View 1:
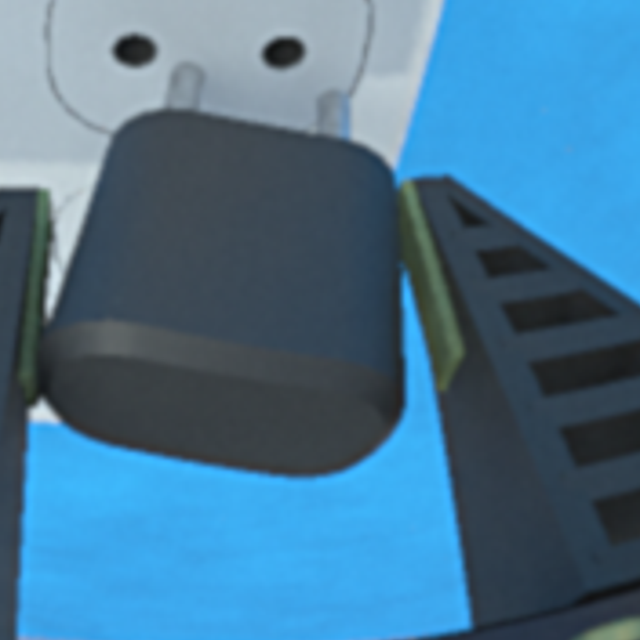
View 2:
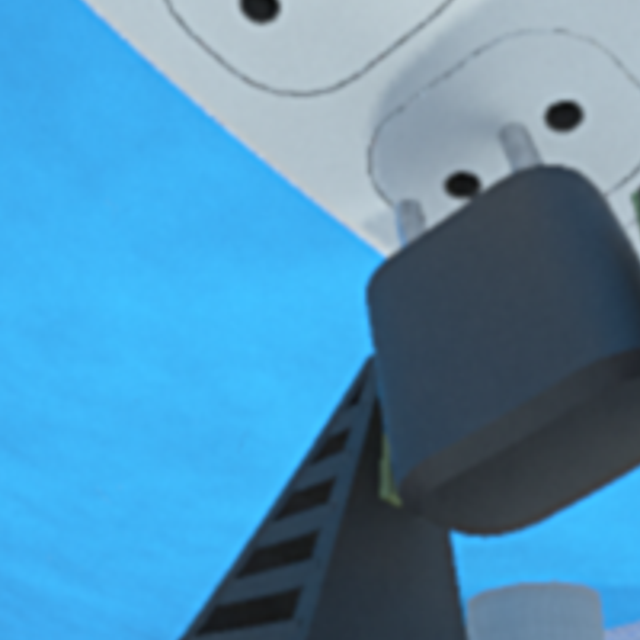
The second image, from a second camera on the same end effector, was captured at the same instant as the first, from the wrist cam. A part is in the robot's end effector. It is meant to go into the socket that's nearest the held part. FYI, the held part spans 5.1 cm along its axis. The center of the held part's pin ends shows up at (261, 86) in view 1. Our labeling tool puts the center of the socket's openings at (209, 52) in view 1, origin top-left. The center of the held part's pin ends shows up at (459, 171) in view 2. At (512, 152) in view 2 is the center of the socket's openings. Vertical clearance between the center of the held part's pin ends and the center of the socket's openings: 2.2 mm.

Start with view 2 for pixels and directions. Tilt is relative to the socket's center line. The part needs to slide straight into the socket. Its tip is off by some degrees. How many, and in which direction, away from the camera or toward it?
3 degrees, away from the camera.
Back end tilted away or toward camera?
toward
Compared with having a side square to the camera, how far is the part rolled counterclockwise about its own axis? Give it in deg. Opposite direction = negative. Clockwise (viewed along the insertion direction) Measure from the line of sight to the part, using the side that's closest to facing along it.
+22
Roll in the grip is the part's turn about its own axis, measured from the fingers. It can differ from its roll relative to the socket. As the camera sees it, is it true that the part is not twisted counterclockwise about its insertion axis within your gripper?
Yes
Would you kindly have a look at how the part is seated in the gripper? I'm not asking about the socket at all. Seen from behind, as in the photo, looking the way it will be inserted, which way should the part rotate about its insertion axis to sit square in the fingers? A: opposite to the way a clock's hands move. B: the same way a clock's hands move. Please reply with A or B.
A
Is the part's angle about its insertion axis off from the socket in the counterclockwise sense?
No.
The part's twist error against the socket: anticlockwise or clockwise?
The twist error is clockwise.
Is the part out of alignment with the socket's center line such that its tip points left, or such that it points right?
Left
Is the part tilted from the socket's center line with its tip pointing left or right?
Left
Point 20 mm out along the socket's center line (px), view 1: (220, 167)
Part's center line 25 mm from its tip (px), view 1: (243, 223)
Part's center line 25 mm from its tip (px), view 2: (500, 291)
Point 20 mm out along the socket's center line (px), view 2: (520, 250)
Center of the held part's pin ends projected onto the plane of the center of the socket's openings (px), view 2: (459, 161)
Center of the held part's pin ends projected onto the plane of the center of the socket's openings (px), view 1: (259, 75)
